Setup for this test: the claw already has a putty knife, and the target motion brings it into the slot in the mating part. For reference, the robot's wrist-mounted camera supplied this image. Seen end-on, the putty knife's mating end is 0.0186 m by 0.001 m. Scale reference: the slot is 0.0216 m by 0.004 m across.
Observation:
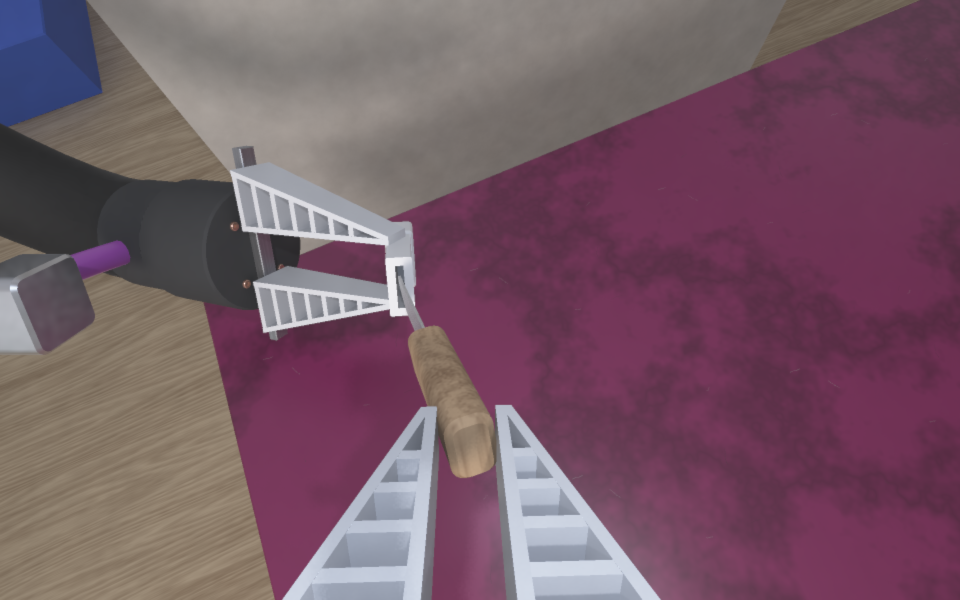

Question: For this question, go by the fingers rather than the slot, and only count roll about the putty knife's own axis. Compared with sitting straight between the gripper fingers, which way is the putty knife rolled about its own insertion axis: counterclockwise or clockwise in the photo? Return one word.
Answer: counterclockwise
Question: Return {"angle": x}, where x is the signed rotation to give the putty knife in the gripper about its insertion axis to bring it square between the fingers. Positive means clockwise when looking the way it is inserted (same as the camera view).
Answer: {"angle": 9}
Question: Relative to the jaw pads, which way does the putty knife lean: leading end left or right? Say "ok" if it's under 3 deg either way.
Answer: left
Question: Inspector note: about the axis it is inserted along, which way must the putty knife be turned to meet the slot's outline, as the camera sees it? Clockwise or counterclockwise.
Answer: clockwise
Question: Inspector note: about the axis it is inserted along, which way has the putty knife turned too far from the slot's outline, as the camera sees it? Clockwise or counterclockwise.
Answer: counterclockwise
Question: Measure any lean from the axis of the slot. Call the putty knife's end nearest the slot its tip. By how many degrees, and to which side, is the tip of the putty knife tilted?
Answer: 9° to the left
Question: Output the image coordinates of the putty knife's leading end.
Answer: (400, 288)
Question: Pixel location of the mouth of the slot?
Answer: (400, 287)
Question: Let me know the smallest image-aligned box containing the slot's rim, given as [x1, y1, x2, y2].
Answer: [394, 265, 406, 308]
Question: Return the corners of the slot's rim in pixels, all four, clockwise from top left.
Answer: (394, 266), (403, 265), (406, 307), (398, 308)
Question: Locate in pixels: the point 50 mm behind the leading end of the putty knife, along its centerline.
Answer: (422, 335)
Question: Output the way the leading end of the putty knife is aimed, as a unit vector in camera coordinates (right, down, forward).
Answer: [-0.30, -0.39, 0.87]
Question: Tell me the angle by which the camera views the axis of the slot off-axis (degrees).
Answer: 22 deg
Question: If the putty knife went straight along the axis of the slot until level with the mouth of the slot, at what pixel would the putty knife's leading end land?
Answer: (400, 286)
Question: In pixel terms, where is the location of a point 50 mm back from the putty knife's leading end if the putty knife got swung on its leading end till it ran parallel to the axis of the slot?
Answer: (401, 337)
